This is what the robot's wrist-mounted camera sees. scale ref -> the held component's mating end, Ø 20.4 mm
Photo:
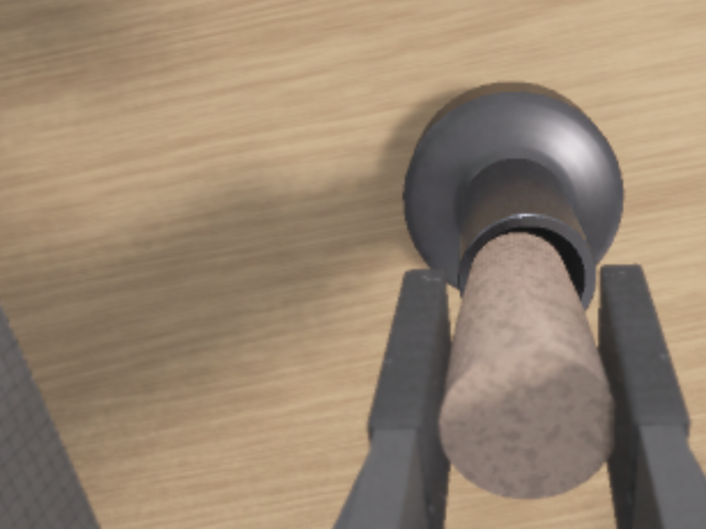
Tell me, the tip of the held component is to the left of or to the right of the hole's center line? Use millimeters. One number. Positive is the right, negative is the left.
-1.7
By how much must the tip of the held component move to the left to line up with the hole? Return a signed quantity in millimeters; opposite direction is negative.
-1.7
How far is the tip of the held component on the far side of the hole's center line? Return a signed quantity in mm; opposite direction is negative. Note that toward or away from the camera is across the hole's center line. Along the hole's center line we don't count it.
-2.2
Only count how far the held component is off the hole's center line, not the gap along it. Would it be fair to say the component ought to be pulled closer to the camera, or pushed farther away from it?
pushed
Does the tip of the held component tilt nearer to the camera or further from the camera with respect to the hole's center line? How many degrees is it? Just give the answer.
Nearer, 2.4°
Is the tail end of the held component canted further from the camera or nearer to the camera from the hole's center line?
Further
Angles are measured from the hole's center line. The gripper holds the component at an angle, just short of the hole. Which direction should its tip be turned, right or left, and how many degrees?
Left, 1.8 degrees
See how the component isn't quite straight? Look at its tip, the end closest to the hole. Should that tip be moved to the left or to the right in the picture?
Left
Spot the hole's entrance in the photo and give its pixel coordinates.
(527, 280)
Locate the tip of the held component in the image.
(517, 276)
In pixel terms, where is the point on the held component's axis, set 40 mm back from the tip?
(527, 414)
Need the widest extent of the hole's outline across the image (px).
116 px
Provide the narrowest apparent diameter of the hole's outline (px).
106 px
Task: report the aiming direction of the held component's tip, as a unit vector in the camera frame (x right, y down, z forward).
[0.01, -0.35, 0.94]
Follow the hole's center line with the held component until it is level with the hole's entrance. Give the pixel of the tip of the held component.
(516, 271)
